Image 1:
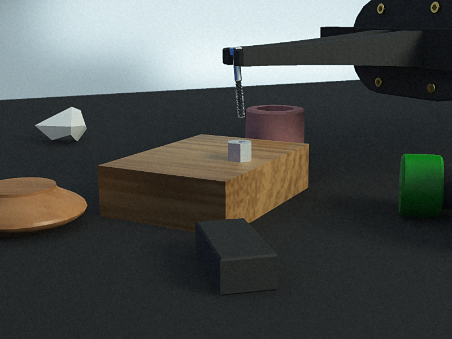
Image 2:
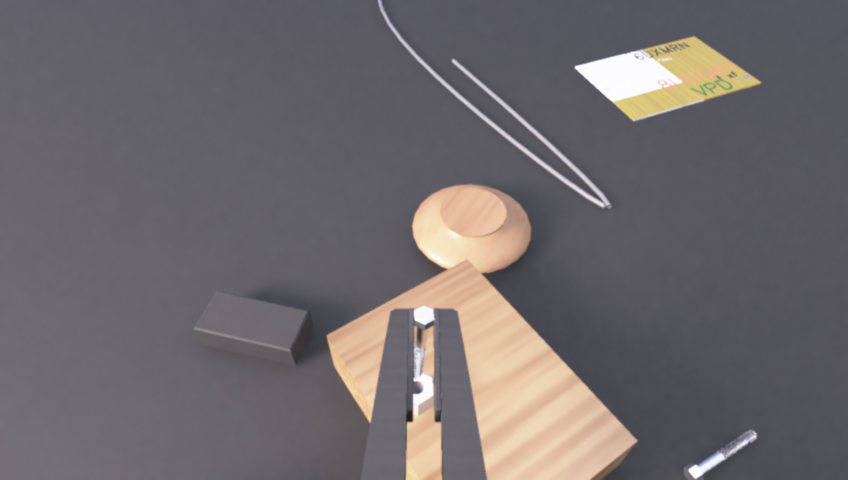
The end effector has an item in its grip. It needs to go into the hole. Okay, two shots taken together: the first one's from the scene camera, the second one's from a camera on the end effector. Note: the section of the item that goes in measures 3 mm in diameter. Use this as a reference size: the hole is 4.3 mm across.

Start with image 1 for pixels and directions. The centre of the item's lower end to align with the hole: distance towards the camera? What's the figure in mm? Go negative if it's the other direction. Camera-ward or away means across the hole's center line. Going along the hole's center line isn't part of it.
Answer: 0.4
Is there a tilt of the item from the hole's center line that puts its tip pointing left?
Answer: no
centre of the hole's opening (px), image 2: [416, 387]
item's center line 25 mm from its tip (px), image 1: [235, 53]
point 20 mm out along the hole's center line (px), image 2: [415, 352]
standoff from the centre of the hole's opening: 9.8 mm
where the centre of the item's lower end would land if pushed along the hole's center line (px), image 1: [241, 141]
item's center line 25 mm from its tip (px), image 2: [423, 319]
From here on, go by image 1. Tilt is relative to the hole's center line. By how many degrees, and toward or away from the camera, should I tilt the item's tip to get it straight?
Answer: 3 degrees, away from the camera.
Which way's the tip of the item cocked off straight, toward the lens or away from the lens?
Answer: Toward
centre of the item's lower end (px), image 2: [416, 374]
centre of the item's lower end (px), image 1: [241, 117]
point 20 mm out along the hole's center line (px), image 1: [239, 91]
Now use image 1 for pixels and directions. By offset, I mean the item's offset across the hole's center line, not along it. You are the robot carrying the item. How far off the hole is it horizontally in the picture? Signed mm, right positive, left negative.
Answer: +0.8 mm
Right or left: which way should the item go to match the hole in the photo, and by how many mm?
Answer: Left, 0.8 mm
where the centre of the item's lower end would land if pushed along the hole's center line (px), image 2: [416, 390]
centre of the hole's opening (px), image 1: [239, 141]
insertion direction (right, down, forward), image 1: [0.01, 0.97, 0.22]
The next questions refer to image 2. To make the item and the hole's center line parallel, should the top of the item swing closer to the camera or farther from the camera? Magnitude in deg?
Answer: closer, 3°
